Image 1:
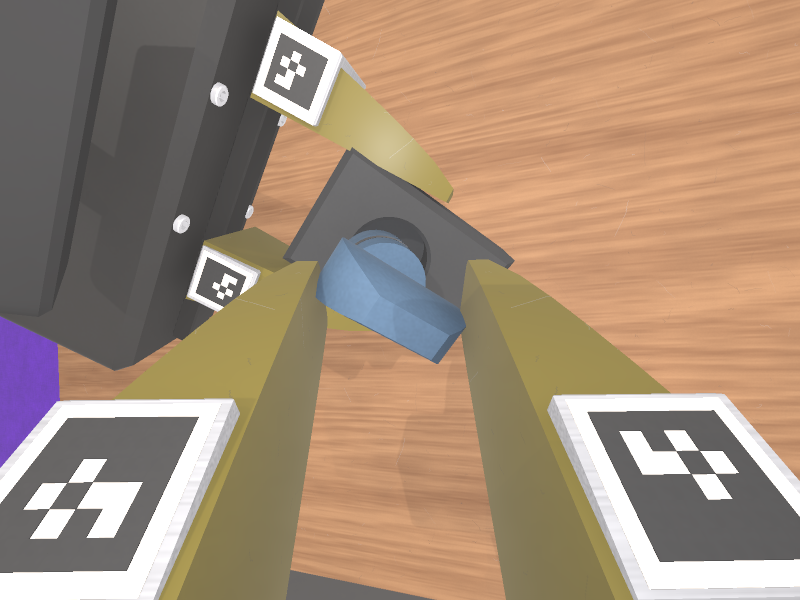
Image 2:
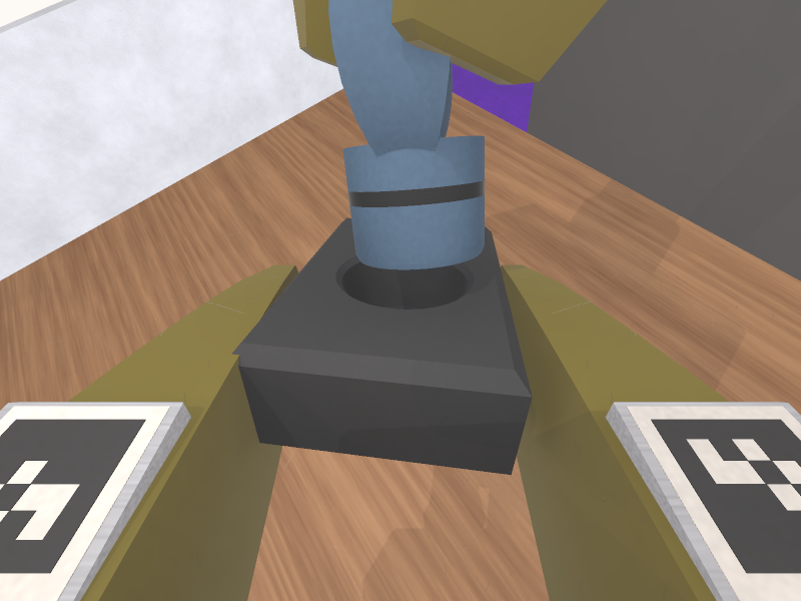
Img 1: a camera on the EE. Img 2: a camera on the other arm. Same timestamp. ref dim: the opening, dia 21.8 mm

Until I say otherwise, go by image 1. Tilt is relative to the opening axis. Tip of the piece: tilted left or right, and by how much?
Left by 11°
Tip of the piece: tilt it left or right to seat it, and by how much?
Right by 11°
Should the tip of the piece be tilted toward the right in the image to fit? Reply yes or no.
yes
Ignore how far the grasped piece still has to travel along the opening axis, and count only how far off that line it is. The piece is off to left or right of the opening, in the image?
Left
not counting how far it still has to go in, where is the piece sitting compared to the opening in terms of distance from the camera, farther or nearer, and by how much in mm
farther, 0.7 mm
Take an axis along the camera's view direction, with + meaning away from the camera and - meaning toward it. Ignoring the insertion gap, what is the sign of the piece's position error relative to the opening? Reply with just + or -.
+
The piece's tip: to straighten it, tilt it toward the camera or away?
Toward, by 2°.
